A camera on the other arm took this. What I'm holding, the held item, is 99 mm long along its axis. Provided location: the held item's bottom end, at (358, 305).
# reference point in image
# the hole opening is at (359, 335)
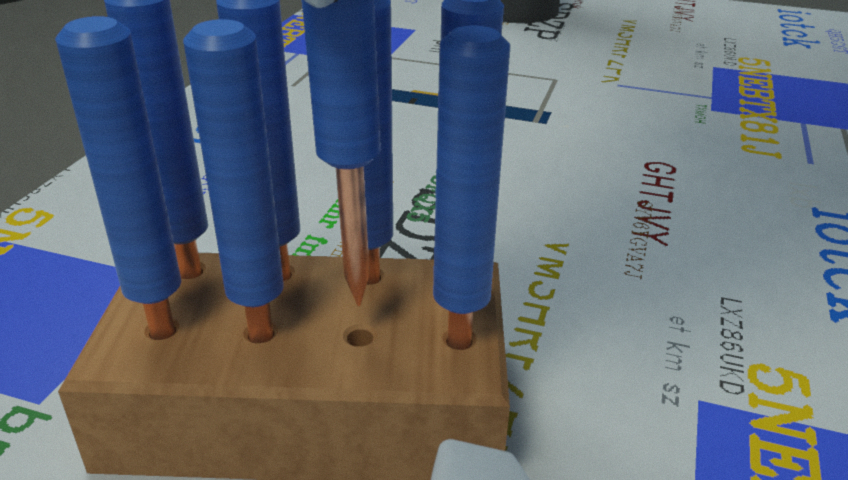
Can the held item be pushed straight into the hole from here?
Yes. It's lined up and straight, so push it straight in.
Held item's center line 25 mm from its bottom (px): (352, 210)
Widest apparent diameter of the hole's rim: 27 px
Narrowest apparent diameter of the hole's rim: 18 px
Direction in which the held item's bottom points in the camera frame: [0.01, 0.84, 0.54]
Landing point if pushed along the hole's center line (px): (360, 335)
